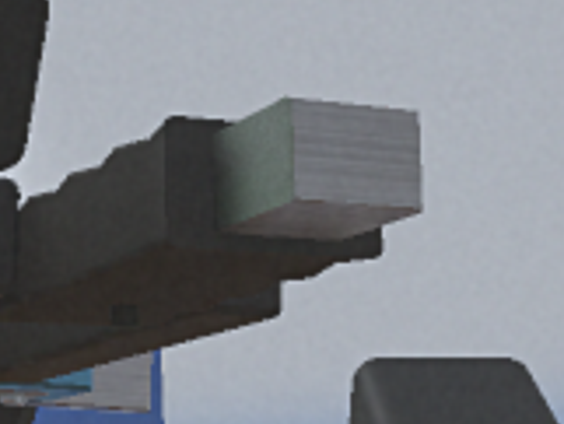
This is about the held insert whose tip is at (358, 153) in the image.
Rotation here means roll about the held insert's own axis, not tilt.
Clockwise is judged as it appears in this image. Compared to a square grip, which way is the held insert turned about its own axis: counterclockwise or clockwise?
counterclockwise

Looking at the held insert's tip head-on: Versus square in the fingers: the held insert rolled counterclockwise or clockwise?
counterclockwise

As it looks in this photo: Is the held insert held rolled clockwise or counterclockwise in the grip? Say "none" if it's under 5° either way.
none

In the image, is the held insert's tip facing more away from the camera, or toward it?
toward
